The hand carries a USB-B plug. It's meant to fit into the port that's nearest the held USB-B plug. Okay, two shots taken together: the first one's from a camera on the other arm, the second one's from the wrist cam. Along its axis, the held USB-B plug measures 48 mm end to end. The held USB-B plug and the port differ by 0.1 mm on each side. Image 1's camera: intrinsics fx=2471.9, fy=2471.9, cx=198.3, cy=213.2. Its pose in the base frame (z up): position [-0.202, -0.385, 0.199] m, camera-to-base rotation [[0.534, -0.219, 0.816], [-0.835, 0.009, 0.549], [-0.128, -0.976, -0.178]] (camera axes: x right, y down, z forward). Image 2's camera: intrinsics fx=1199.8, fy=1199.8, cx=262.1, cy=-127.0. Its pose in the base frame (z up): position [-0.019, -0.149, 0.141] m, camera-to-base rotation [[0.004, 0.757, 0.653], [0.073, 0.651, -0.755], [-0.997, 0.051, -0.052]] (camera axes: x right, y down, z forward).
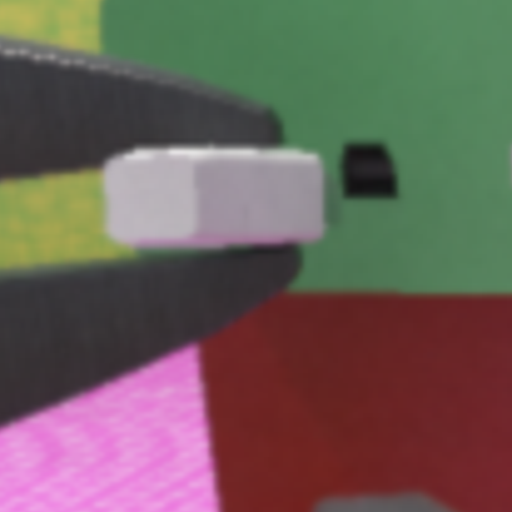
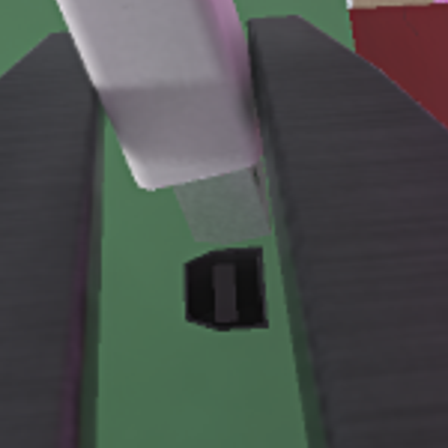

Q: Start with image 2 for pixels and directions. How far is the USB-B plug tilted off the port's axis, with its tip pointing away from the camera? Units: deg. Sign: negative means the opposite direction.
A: -9
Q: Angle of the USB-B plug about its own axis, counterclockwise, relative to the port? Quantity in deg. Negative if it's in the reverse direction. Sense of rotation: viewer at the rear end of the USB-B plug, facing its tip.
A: +2
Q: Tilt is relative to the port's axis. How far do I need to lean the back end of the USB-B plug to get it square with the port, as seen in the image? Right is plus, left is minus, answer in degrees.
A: 13°
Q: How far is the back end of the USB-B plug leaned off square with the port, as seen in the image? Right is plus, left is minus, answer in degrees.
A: -13°
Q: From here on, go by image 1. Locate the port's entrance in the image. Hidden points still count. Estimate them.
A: (367, 170)
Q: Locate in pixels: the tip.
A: (313, 199)
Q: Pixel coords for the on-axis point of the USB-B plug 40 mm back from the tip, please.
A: (179, 197)
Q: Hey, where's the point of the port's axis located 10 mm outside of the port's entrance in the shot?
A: (330, 185)
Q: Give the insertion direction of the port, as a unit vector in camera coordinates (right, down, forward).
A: [0.56, -0.22, 0.80]
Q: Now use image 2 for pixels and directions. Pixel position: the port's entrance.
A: (224, 288)
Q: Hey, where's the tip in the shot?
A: (231, 210)
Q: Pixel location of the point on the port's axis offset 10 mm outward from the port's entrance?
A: (222, 237)
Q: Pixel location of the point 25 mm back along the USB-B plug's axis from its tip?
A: (158, 18)
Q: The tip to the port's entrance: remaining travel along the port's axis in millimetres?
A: 14.6 mm
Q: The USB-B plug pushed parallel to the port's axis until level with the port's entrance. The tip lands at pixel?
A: (234, 287)
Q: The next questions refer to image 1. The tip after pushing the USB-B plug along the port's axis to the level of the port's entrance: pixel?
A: (368, 177)
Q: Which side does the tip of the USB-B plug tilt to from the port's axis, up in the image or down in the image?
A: down
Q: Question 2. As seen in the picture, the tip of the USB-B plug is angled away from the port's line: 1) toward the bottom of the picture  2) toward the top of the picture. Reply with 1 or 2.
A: 1
